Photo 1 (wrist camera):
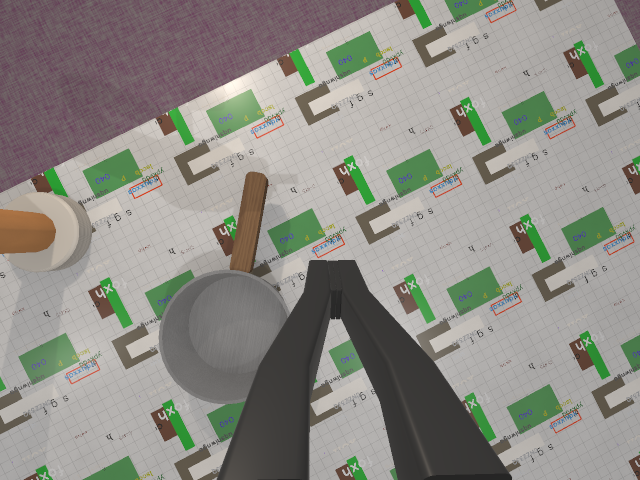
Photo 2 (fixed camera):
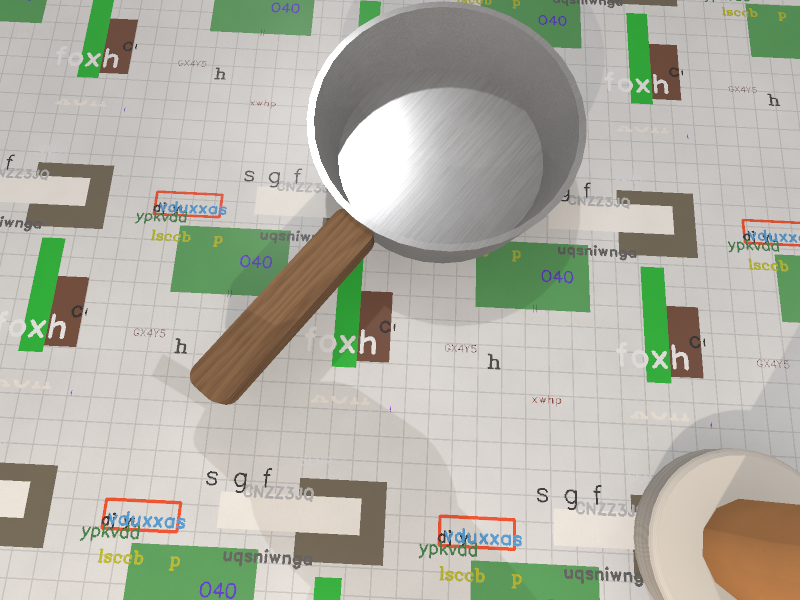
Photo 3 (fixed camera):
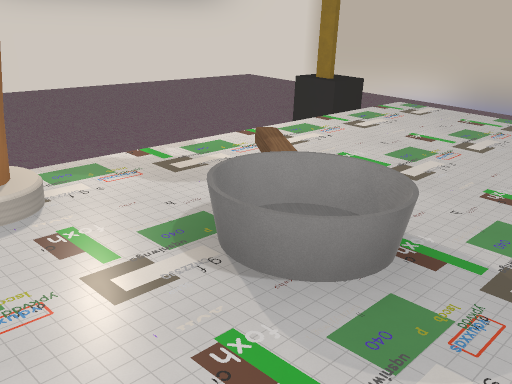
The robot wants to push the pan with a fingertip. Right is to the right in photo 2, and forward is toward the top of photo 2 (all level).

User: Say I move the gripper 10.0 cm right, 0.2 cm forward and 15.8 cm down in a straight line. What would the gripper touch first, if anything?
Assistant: Nothing
